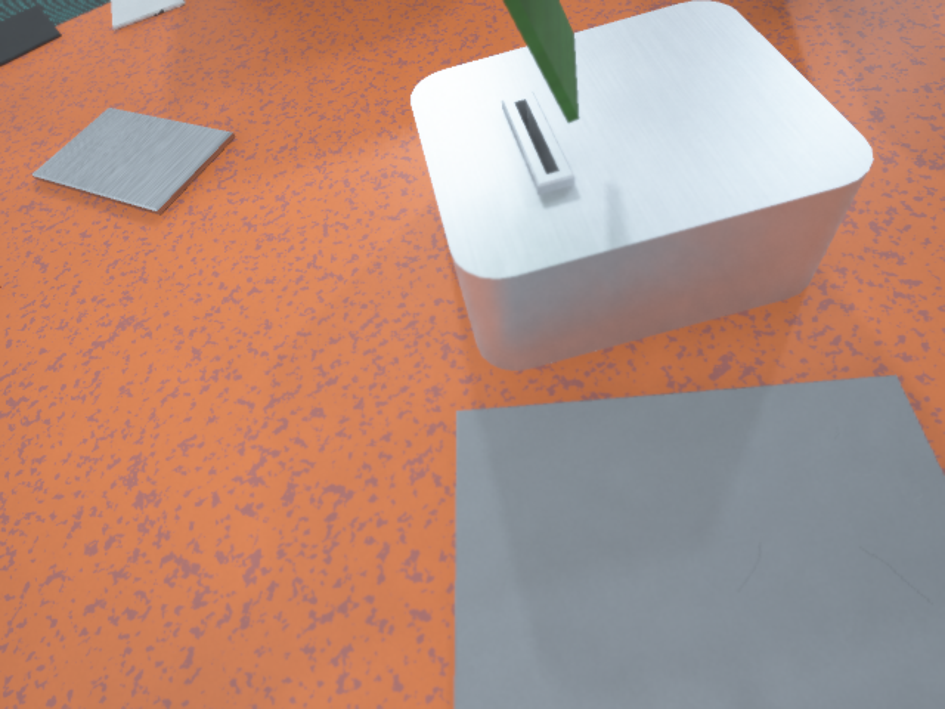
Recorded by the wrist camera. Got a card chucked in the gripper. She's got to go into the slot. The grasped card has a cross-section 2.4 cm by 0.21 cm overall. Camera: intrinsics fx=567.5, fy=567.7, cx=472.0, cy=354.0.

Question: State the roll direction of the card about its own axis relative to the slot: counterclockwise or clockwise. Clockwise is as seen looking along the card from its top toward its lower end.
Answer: Clockwise

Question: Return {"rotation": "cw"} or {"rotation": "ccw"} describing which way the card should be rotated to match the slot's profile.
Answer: {"rotation": "ccw"}

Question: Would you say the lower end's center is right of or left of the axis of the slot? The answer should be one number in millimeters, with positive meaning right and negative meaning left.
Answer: 7

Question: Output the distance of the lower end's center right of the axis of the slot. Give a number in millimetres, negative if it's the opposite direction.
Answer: 7

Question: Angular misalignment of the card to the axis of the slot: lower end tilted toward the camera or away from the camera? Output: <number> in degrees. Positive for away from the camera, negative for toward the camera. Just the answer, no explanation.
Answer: 3

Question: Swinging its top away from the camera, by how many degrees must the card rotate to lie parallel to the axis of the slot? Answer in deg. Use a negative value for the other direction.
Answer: 3

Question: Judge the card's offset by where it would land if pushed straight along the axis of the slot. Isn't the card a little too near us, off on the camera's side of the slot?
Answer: No

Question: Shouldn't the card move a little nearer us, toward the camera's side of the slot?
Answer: Yes

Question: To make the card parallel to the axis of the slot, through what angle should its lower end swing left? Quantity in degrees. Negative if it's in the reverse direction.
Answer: 22

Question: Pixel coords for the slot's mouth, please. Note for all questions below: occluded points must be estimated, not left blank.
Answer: (535, 134)

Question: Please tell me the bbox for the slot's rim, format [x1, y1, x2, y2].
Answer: [513, 98, 559, 174]

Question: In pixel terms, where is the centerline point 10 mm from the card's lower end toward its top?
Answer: (549, 31)

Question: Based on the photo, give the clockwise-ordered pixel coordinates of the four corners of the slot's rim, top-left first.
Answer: (513, 102), (525, 98), (559, 171), (546, 174)

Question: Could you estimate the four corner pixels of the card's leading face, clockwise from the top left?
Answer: (564, 40), (574, 35), (579, 119), (568, 124)

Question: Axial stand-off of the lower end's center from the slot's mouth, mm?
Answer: 10 mm

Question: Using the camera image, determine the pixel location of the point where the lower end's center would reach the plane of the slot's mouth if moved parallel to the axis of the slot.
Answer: (572, 126)
